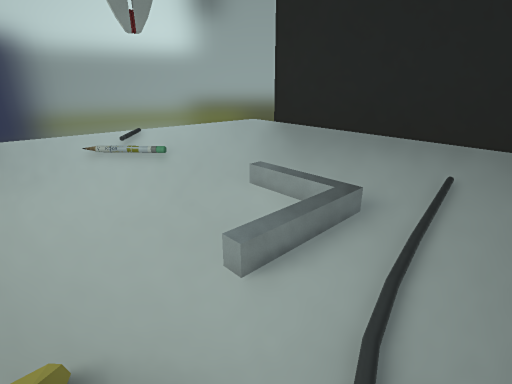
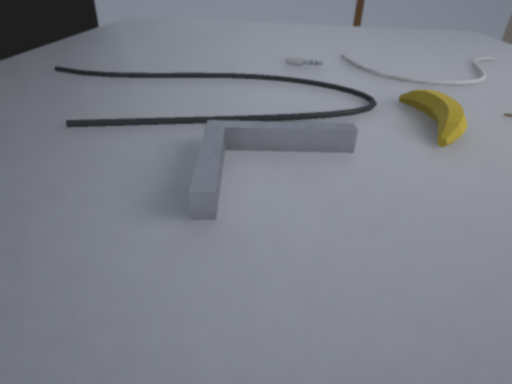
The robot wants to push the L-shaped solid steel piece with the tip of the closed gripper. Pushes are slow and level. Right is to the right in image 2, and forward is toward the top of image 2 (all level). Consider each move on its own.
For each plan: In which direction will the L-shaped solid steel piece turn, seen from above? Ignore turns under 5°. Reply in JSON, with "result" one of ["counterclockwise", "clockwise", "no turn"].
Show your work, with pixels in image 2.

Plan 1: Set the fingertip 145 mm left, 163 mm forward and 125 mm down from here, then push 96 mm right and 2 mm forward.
Center of mass: (252, 148)
Path: (148, 130) to (262, 132)
Looking along the push, its line passes 29 mm left of the center of mass.
Pushing on the left turns it clockwise.
Answer: {"result": "clockwise"}

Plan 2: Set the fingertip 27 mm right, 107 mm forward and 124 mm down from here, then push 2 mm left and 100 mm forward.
Center of mass: (252, 148)
Path: (369, 165) to (340, 116)
Looking along the push, its line passes 84 mm right of the center of mass.
Pushing on the right turns it counterclockwise.
Answer: {"result": "counterclockwise"}

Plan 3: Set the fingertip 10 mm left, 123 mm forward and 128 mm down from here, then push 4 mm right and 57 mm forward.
Center of mass: (252, 148)
Path: (314, 159) to (310, 130)
Looking along the push, its line passes 48 mm right of the center of mass.
Pushing on the right turns it counterclockwise.
Answer: {"result": "counterclockwise"}
